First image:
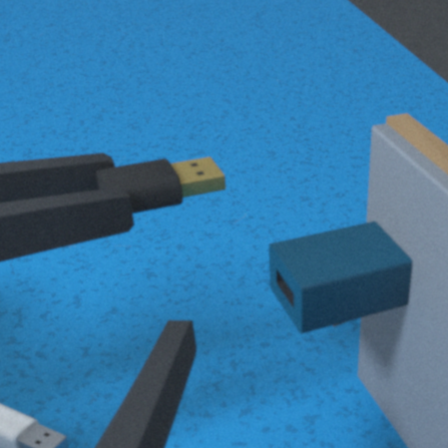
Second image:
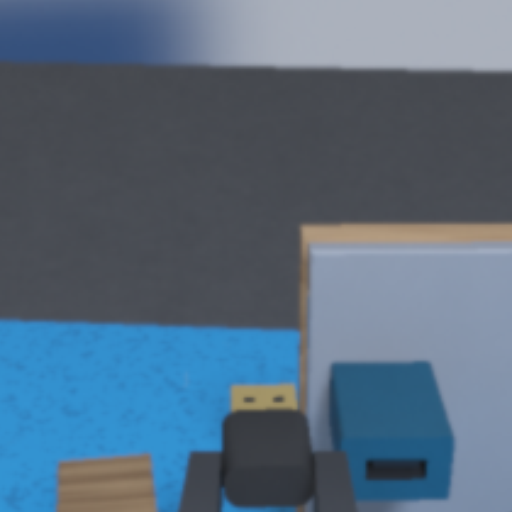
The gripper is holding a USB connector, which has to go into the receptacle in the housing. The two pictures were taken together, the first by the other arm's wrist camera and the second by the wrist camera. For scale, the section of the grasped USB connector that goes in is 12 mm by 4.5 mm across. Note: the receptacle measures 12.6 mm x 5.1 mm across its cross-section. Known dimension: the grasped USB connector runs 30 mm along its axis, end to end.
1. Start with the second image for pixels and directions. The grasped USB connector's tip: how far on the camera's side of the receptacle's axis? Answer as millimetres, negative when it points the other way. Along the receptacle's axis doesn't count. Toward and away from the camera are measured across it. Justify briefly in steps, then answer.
The second image: leading end at [262, 394], receptacle at [396, 469]
The first image: leading end at [218, 172], receptacle at [284, 288]
Let g be the gap along the axis, d the offset away from the second image's camera, and s the offset to the right in the second image
s ≈ -23.9 mm
In the second image it looks -18.7 mm out along the axis: 0.57 g + 0.82 d + 0.08 s = -18.7
In the first image it looks 9.9 mm out along the axis: 0.96 g + 0.14 d - 0.25 s = 9.9
Solving: g = 7.9 mm, d = -25.9 mm
=> +25.9

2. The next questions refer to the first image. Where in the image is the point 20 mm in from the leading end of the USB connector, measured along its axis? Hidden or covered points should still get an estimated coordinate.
[144, 186]

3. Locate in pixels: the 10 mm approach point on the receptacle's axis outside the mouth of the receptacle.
[249, 296]

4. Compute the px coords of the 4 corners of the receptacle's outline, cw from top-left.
[276, 268], [293, 293], [293, 308], [276, 283]

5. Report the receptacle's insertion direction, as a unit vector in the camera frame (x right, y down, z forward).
[0.89, -0.23, 0.40]

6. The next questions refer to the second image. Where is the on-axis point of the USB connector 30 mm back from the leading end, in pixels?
[269, 486]

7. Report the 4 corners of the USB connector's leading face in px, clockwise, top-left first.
[230, 384], [295, 383], [294, 404], [231, 405]

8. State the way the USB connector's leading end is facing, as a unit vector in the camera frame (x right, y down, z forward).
[-0.04, -0.52, 0.85]

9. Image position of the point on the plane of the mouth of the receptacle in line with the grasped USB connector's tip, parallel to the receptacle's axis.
[262, 374]

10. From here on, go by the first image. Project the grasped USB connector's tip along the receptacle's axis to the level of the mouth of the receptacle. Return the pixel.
[246, 168]

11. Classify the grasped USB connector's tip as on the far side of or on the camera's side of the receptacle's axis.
far side

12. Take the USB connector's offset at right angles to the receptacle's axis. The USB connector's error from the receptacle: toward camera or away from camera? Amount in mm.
Away from camera, 10.7 mm.
